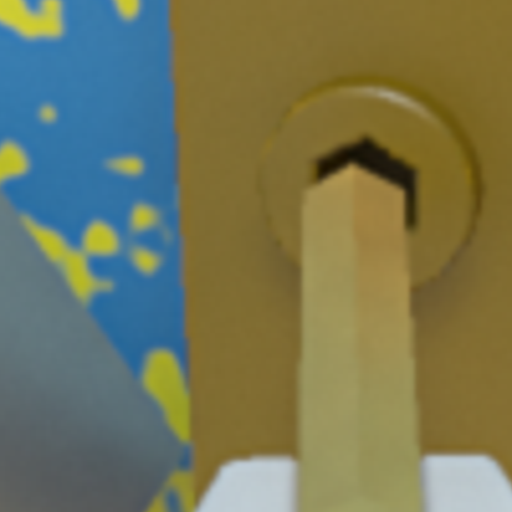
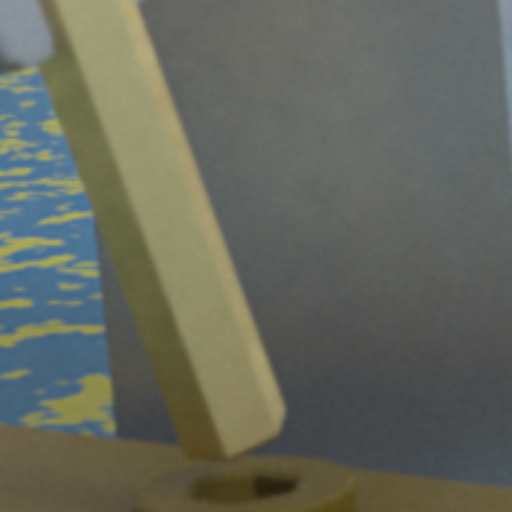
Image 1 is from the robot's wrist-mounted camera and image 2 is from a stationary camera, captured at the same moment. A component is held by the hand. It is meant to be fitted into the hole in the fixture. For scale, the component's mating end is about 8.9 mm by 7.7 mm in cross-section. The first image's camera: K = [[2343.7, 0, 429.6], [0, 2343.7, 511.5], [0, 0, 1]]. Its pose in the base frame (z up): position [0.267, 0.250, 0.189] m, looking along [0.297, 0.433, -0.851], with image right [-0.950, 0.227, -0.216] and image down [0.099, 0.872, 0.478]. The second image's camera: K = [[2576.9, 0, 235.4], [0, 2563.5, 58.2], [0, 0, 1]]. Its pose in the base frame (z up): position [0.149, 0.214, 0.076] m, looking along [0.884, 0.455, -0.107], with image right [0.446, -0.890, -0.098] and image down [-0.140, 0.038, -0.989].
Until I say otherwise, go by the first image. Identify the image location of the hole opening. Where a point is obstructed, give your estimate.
(364, 195)

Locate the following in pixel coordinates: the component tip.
(353, 213)

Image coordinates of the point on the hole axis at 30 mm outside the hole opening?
(259, 354)

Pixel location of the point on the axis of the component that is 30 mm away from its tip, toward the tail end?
(358, 420)

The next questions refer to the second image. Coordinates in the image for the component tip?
(238, 439)

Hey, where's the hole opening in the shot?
(242, 485)

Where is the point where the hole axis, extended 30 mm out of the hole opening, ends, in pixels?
(205, 115)

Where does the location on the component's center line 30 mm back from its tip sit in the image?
(109, 95)

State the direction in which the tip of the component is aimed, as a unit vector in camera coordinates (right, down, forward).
[0.33, 0.92, 0.23]

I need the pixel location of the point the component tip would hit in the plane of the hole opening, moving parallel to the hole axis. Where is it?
(242, 486)

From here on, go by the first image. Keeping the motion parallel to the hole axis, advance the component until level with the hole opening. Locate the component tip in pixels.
(365, 195)

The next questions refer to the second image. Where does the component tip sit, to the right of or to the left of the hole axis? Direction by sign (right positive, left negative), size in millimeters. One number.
0.0

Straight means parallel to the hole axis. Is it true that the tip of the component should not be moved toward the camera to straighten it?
No

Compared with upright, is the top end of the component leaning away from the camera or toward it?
toward

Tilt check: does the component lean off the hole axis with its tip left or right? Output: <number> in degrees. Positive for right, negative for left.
14

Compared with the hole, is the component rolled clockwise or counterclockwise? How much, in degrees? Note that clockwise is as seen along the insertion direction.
0°

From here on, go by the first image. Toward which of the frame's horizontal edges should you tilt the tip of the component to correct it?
Toward the bottom edge

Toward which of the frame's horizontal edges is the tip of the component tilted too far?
Toward the top edge
